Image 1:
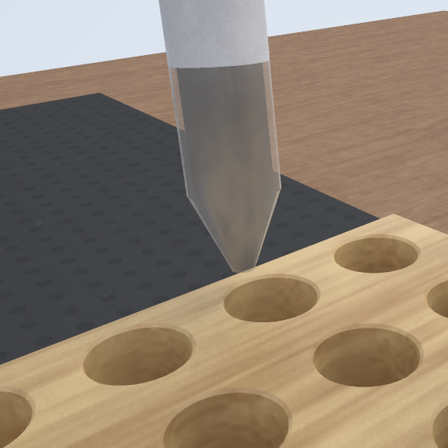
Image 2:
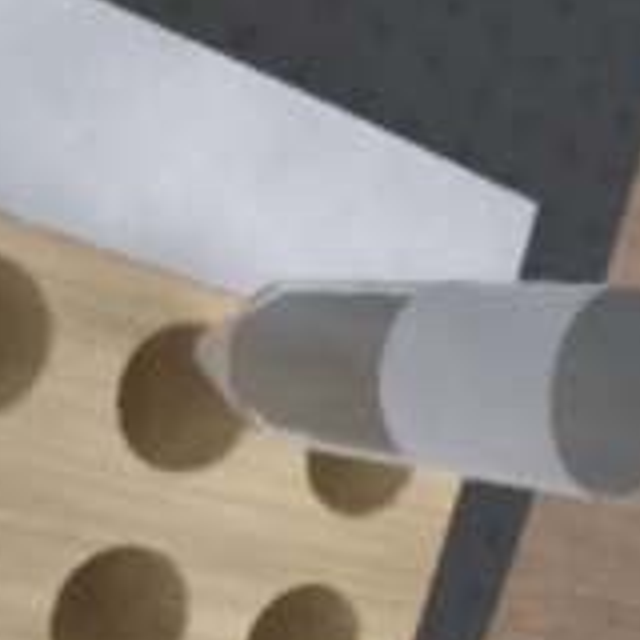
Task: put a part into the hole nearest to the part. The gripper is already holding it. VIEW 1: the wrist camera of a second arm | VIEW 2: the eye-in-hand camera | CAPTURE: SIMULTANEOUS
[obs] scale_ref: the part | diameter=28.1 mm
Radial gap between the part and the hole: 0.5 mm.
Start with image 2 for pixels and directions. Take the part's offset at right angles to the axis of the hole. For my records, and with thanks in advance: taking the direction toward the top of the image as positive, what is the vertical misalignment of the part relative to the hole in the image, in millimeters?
+9.5 mm

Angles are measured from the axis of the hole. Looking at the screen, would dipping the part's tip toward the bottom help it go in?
No

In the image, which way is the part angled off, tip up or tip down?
Tip down

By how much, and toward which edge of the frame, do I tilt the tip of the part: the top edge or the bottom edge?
5° toward the top edge

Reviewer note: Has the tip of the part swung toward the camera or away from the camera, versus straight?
The tip has swung 3° toward the camera.

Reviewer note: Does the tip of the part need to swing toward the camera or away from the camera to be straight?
The tip needs to swing 3° away from the camera.
